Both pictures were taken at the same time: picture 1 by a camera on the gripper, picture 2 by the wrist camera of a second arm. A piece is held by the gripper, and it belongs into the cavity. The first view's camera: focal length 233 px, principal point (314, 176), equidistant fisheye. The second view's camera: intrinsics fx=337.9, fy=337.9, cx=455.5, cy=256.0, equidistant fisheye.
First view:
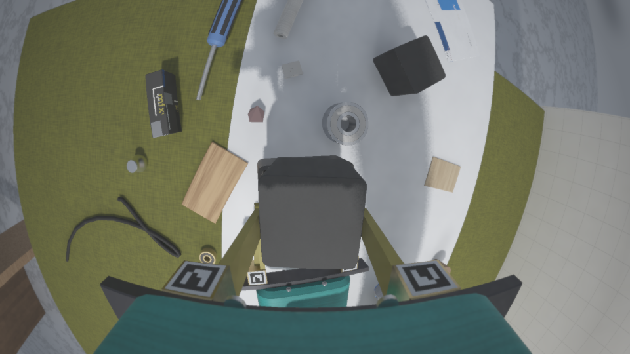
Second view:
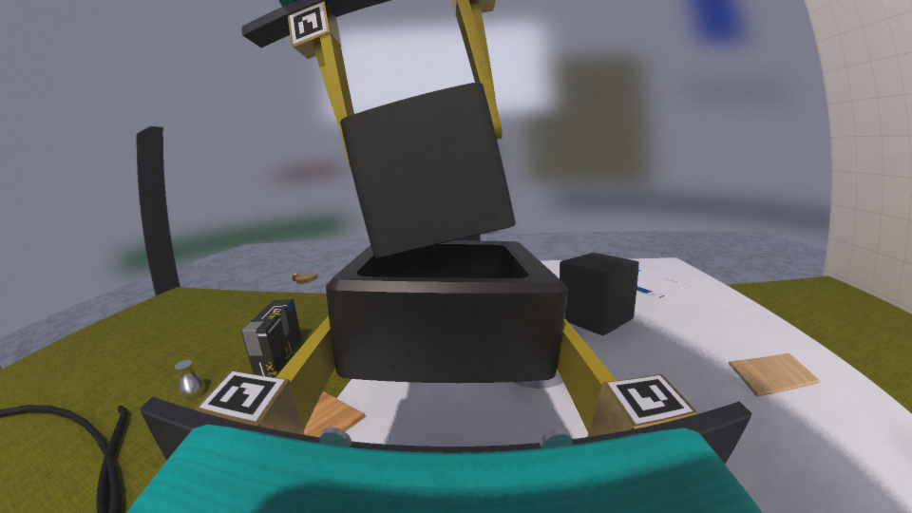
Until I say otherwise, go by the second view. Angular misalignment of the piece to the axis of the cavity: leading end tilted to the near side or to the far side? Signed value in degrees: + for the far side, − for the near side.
-1
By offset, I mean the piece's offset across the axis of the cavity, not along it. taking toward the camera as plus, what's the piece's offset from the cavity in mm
-17.7 mm
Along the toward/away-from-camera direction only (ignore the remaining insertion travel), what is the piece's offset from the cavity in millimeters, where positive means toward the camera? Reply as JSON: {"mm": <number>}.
{"mm": -17.7}
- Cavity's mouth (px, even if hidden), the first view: (307, 214)
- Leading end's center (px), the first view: (310, 194)
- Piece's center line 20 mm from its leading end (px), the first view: (311, 205)
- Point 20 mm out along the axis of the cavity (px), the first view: (314, 226)
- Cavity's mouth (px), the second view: (443, 257)
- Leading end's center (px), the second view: (446, 231)
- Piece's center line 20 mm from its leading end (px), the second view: (434, 183)
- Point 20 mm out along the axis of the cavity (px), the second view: (444, 200)
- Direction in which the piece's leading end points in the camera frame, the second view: [0.23, 0.95, 0.21]
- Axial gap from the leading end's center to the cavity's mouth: 6.5 mm
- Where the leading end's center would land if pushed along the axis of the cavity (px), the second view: (446, 247)
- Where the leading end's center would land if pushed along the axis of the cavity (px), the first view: (308, 191)
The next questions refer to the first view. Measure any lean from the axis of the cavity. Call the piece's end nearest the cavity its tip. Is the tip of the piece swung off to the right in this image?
Yes.
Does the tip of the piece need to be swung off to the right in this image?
No.
